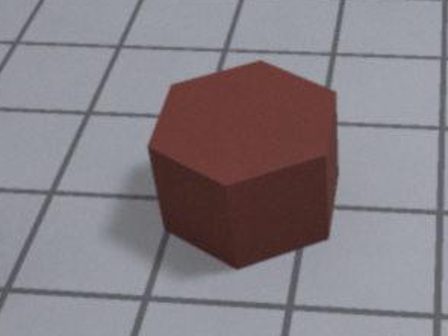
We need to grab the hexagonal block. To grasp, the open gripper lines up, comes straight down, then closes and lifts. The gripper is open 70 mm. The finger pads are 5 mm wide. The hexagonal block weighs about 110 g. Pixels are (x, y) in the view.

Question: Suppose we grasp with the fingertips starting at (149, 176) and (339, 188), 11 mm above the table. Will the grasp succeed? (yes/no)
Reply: yes
